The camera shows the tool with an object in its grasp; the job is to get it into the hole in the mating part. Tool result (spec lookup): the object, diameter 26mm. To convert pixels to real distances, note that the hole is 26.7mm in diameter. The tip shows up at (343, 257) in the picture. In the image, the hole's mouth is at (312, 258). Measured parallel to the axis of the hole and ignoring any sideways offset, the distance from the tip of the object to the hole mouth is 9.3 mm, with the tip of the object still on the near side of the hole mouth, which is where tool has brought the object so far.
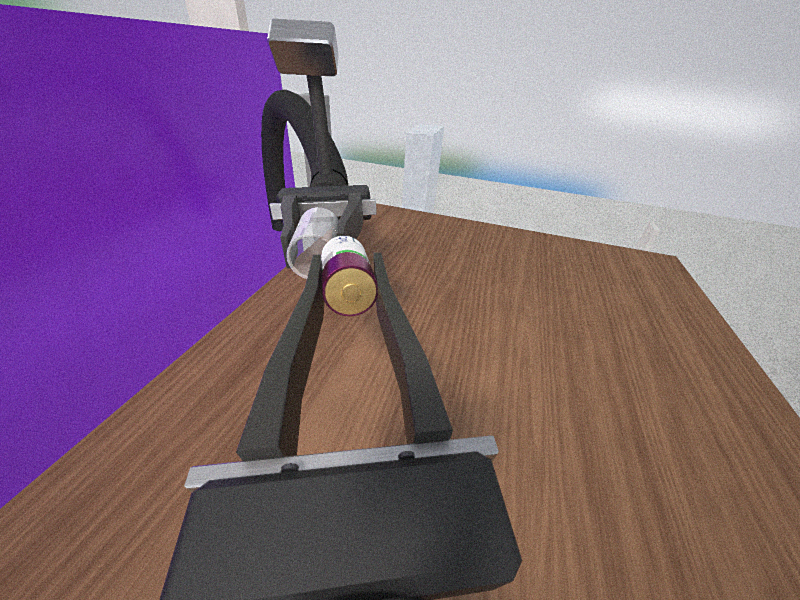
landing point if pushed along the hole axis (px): (344, 251)
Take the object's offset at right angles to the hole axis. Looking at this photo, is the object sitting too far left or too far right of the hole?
It's sitting too far right.
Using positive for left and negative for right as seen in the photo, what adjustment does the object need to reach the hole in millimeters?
+18 mm
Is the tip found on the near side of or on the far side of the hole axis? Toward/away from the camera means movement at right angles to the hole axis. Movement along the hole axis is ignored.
near side
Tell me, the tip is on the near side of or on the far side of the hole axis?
near side
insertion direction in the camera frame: [-0.13, -0.51, 0.85]
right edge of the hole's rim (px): (334, 261)
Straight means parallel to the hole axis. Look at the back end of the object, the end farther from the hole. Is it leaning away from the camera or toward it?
Toward it
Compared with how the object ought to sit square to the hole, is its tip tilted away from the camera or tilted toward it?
Away from the camera
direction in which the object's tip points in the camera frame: [-0.21, -0.44, 0.87]
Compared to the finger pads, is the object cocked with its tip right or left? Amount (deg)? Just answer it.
5° left
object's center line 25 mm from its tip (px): (347, 272)
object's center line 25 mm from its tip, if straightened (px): (343, 275)
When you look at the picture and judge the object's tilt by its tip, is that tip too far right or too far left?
The tip is too far left.
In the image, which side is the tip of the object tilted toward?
Left
